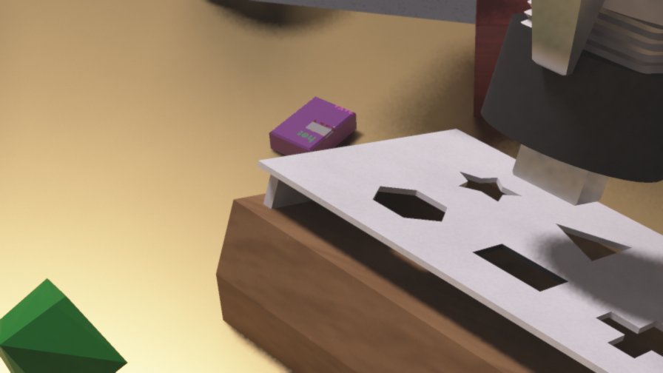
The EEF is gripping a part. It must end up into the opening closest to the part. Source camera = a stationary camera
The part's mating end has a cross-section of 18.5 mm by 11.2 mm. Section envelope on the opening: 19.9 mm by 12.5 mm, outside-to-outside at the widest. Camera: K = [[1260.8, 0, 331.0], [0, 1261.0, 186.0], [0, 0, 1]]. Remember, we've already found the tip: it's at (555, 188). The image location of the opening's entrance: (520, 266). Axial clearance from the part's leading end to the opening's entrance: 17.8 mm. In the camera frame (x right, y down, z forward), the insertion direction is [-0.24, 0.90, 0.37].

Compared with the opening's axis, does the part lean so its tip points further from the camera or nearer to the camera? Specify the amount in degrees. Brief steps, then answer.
If it were straight, the part would be seen about 71° from end-on
It's seen about 74° from end-on
Its back end leans 74 - 71 = 3° further from the camera, so its tip points nearer to the camera
Answer: nearer, 3°
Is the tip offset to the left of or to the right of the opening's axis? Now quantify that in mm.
right, 1.8 mm
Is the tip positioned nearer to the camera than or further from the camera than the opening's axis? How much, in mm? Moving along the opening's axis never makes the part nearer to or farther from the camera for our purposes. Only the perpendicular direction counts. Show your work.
Tip at (555, 188), opening at (520, 266)
Gap along the axis ≈ 17.8 mm
Pushed straight in, it lands at (532, 254)
Its miss has a component of 15.7 px further from the camera
Scale that way ≈ 1.6 px/mm
Offset = 15.7 / 1.6 = 9.8 mm
Answer: further, 9.8 mm
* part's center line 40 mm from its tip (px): (611, 26)
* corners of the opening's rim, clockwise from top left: (472, 252), (501, 243), (568, 281), (539, 291)
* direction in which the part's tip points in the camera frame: [-0.26, 0.91, 0.32]
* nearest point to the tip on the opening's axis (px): (543, 198)
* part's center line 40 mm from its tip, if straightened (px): (609, 28)
